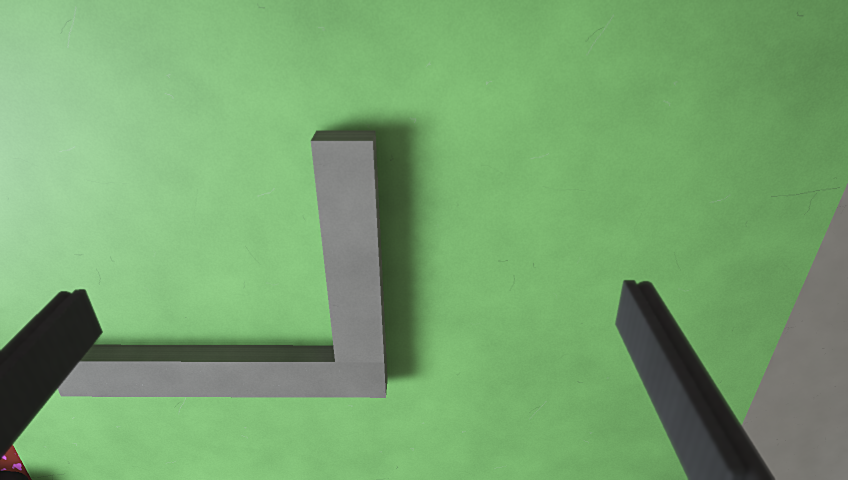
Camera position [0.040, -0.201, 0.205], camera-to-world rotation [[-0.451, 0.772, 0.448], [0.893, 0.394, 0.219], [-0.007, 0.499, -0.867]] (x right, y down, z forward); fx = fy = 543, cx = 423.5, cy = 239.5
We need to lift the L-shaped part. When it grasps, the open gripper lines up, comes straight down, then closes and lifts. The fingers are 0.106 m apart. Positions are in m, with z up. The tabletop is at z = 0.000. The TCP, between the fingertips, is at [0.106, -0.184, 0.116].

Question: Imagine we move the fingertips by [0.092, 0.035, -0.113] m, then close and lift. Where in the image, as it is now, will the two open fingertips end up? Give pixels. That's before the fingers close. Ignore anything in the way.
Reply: [264, 329] and [487, 326]

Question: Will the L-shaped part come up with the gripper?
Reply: Yes.

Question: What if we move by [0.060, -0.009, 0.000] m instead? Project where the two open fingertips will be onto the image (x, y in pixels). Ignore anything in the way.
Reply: [17, 469] and [441, 464]

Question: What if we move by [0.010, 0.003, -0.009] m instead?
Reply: [123, 323] and [591, 315]
